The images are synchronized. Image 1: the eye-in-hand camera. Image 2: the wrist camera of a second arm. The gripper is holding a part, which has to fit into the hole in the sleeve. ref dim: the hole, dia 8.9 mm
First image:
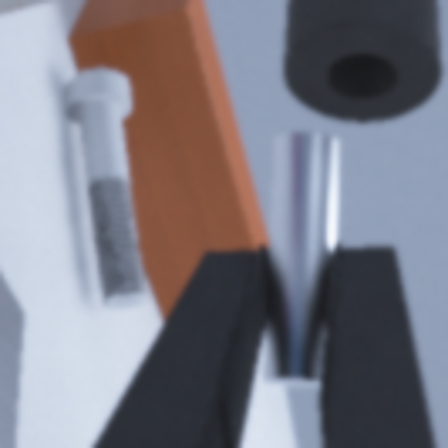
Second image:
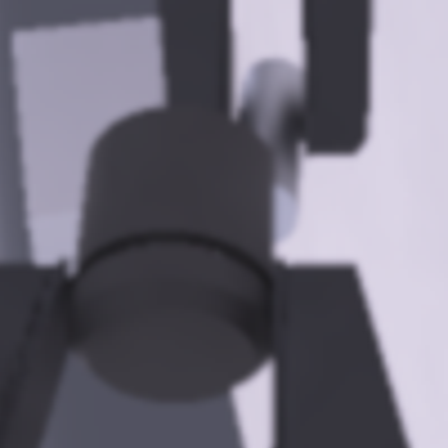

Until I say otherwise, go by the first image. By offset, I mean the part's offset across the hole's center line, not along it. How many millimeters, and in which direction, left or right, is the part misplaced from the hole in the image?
7.0 mm, left

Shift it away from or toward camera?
Toward

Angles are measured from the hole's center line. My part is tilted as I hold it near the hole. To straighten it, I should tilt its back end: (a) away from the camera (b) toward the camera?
b
